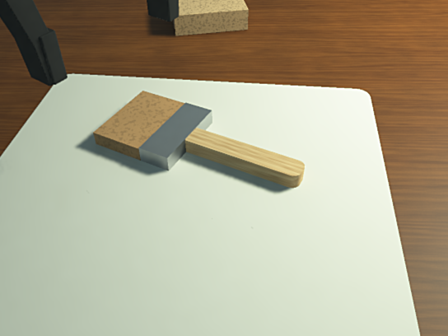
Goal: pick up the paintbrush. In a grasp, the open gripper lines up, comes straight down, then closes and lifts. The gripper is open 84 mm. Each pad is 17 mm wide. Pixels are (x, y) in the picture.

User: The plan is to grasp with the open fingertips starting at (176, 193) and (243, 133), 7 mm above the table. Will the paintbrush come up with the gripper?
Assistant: Yes.
